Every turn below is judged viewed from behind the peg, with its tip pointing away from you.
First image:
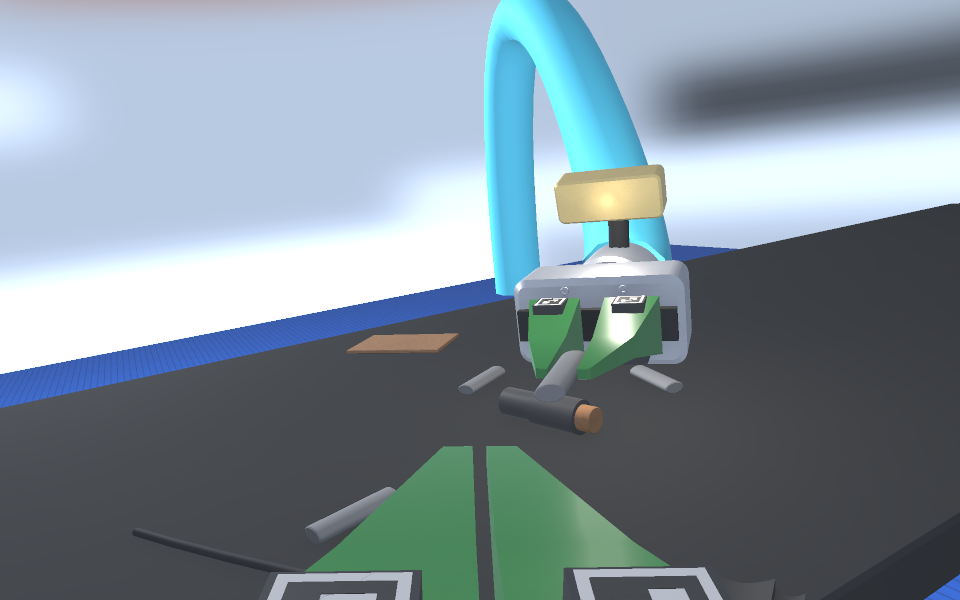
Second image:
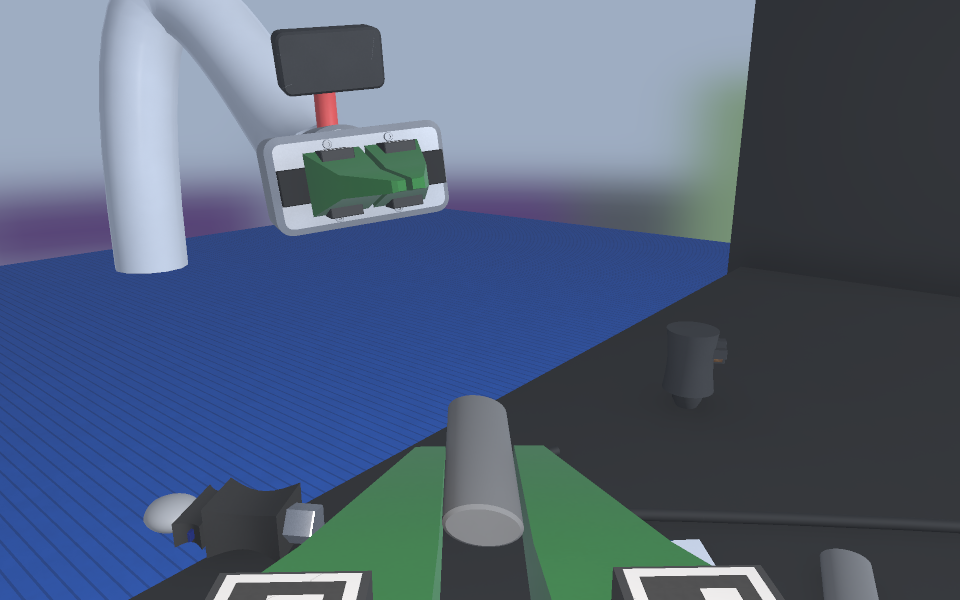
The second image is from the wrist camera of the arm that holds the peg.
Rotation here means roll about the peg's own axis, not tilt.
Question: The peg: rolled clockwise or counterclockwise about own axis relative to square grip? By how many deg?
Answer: 9° clockwise
